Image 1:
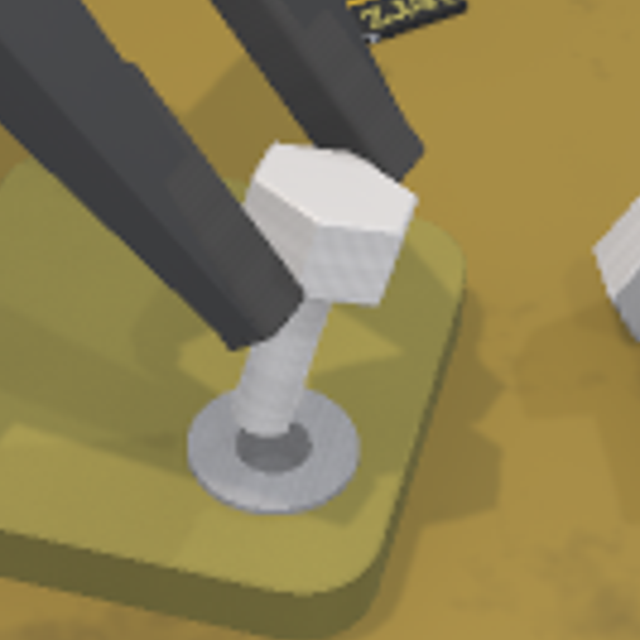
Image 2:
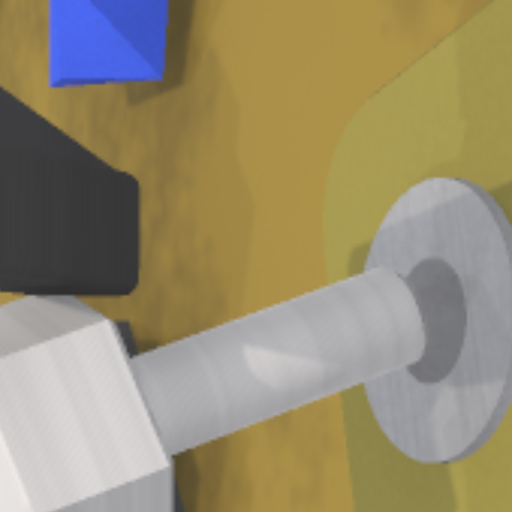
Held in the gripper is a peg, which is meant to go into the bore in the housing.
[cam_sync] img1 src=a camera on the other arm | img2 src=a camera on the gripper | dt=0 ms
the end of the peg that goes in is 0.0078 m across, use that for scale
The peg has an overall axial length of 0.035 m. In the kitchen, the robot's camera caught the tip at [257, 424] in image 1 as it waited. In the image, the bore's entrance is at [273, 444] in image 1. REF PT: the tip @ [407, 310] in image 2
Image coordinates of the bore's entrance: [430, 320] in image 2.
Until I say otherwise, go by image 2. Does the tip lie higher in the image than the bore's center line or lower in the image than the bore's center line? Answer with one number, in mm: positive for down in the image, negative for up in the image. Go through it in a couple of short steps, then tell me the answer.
Tip at [407, 310], bore at [430, 320]
Gap along the axis ≈ 3.3 mm
Pushed straight in, it lands at [444, 312]
Its miss has a component of 9.1 px up in the image
Scale that way ≈ 12.89 px/mm
Offset = 9.1 / 12.89 = 0.7 mm
=> -0.7
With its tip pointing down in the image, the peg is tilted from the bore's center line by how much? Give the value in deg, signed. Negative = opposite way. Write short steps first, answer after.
Tip at [407, 310]
30 mm back along its center line: [49, 445]
If it were straight, that would be at [39, 300]
The difference has a component of 145.7 px down in the image
At about 13.93 px/mm, that's 145.7 / 13.93 = 10.5 mm
Its back end leans asin(10.5 / 30) = 20° that way, so its tip points up in the image
=> -20
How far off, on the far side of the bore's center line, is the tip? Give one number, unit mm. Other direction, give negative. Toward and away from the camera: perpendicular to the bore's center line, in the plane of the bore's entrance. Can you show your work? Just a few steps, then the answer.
Image 2: tip at [407, 310], bore at [430, 320]
Image 1: tip at [257, 424], bore at [273, 444]
Let g be the gap along the axis, d the offset away from image 2's camera, and s the offset downward in image 2
s ≈ -0.7 mm
In image 2 it looks 1.7 mm out along the axis: 0.84 g + 0.54 d = 1.7
In image 1 it looks -2.1 mm across the axis (right is positive): 0.85 d + 0.53 s = -2.1
Solving: g = 3.3 mm, d = -2.0 mm
=> -2.0
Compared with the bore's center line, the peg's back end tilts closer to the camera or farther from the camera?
Farther
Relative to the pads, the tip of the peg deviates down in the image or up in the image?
Up
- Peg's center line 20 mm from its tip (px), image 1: [301, 293]
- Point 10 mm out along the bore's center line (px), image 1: [274, 391]
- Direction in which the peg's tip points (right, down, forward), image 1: [-0.31, 0.79, 0.53]
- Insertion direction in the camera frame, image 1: [-0.07, 0.65, 0.76]
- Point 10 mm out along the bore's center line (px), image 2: [317, 317]
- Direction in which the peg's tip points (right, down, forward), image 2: [0.91, -0.34, 0.22]
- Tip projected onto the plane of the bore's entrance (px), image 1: [257, 441]
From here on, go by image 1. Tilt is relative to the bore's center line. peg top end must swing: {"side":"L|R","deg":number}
{"side":"L","deg":15}
